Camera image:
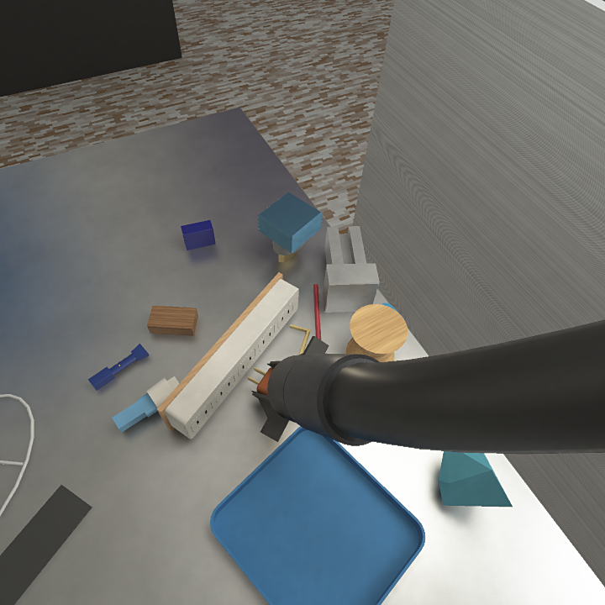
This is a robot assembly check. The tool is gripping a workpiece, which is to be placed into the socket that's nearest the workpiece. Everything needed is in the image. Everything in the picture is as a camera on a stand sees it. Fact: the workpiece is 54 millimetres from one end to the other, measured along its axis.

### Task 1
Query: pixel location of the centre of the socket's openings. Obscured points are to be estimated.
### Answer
[246, 362]
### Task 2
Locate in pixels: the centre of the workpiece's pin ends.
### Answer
[250, 373]
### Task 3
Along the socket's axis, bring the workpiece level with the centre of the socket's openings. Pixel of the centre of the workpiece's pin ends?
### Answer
[244, 369]
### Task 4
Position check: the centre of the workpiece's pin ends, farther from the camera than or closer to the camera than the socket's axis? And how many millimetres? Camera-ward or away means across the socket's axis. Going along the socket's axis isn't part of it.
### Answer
Unclear from this view: somewhere between 5.0 mm farther and 19.0 mm farther. I'd look again from closer, or from another side.
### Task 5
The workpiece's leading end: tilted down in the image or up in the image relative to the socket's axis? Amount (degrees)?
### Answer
Down, 5 deg
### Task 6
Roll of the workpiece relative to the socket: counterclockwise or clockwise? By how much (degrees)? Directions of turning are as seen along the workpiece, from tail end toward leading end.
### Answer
Unclear from this view: probably between 18 deg clockwise and 17 deg counterclockwise. I'd look again from closer, or from another side.
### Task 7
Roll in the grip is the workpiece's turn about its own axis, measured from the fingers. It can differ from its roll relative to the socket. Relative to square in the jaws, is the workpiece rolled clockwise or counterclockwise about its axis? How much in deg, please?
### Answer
Hard to tell from this view: somewhere between 46 deg clockwise and 10 deg clockwise. I'd look again from closer, or from another side.
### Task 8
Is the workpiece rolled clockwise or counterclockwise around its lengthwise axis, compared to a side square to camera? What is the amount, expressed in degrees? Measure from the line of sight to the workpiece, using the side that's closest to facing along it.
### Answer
Hard to tell from this view: probably between 48 deg clockwise and 12 deg clockwise. A closer look or another angle would help.
